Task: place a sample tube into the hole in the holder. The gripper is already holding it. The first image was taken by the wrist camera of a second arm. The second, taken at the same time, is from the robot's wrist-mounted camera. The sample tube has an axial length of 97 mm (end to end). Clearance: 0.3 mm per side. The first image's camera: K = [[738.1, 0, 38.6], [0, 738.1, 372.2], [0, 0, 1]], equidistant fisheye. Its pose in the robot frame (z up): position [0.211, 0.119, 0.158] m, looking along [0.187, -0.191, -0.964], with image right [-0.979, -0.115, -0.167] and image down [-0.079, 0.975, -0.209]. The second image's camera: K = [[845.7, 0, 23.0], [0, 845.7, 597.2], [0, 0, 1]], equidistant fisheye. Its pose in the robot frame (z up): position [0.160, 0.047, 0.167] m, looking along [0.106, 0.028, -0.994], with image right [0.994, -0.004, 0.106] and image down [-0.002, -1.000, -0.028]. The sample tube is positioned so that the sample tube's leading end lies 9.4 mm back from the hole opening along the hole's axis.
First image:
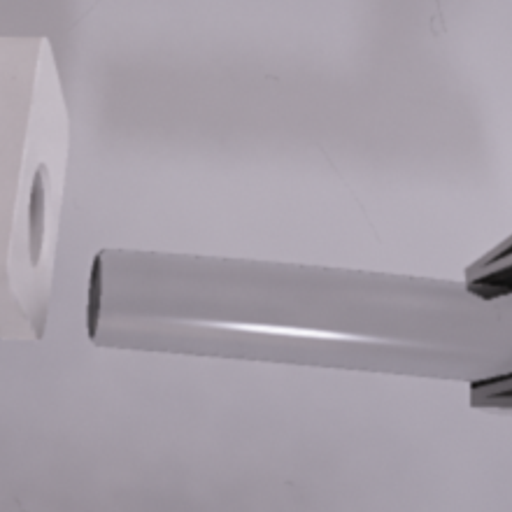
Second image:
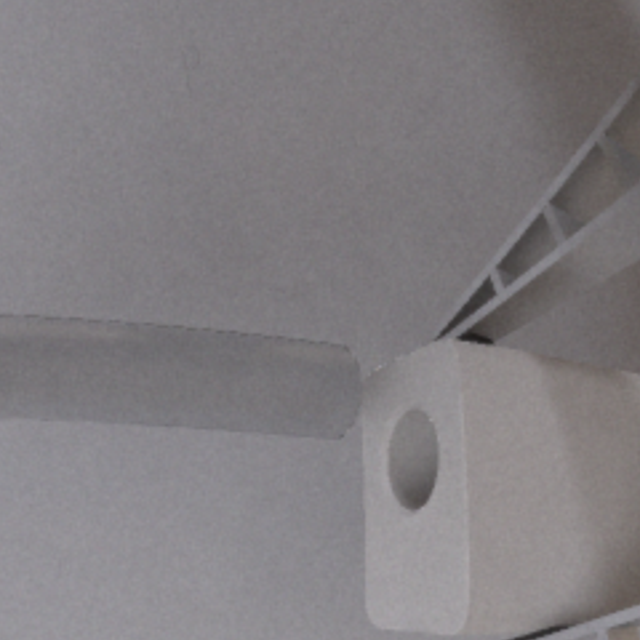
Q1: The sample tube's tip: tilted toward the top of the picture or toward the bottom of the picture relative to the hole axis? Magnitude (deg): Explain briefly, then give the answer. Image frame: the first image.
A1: Tip at [94, 297]
50 mm back along its center line: [400, 324]
If it were straight, that would be at [399, 321]
The difference has a component of 3.2 px toward the bottom of the picture
At about 6.22 px/mm, that's 3.2 / 6.22 = 0.5 mm
Its tail end leans asin(0.5 / 50) = 1° that way, so its tip points toward the top of the picture
Answer: 1° up
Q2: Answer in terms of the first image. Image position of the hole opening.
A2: [41, 219]
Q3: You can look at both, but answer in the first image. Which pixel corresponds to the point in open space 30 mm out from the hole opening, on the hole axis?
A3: [227, 229]
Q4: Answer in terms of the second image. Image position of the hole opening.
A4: [407, 459]
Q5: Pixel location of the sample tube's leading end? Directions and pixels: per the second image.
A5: [341, 392]
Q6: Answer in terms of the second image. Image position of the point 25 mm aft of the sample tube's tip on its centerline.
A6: [199, 378]
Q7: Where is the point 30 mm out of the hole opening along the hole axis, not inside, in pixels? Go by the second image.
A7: [238, 448]
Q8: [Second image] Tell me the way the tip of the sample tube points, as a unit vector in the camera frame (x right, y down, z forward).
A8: [0.99, 0.01, 0.12]
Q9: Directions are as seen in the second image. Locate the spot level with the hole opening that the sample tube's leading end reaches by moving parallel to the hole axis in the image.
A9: [389, 397]
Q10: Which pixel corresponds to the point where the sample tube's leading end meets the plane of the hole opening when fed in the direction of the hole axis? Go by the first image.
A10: [37, 293]
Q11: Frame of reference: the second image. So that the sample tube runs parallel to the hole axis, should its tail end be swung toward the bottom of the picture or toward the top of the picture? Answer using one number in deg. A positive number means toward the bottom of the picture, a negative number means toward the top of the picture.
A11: 1
